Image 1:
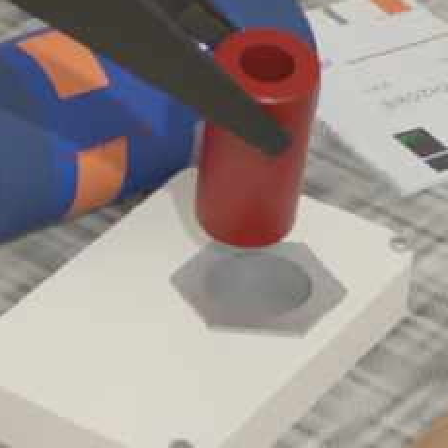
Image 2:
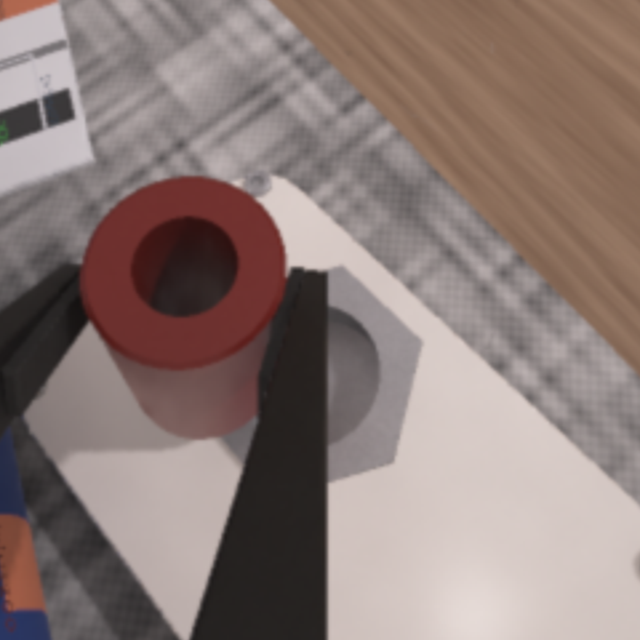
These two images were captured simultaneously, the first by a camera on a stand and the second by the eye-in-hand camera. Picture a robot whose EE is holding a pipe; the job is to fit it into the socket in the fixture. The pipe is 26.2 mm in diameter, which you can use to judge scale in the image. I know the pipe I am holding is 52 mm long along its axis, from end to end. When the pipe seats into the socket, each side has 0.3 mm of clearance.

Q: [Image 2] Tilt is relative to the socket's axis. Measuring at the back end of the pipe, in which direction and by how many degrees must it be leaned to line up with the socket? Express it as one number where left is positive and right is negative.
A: +12°
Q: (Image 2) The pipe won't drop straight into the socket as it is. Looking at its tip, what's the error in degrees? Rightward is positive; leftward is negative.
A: -12°
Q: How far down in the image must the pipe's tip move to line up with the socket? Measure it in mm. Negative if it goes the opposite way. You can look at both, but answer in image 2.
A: -0.1
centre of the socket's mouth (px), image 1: (258,283)
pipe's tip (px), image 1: (244,210)
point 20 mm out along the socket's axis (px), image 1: (264,217)
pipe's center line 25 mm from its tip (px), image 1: (255,141)
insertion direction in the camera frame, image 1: [-0.01, 0.84, 0.54]
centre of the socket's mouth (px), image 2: (309,373)
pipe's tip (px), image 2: (205,362)
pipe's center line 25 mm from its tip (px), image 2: (197,323)
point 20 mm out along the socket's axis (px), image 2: (290,345)
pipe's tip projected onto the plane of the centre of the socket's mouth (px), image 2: (220,376)
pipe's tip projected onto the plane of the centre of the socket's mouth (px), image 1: (242,243)
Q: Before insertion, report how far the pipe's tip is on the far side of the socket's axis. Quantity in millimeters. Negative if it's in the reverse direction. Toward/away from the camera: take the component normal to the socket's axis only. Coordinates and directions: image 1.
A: 16.5
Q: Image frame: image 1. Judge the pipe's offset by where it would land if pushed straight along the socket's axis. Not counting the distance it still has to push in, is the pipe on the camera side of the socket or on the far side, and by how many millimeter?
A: On the far side, 16.5 mm.
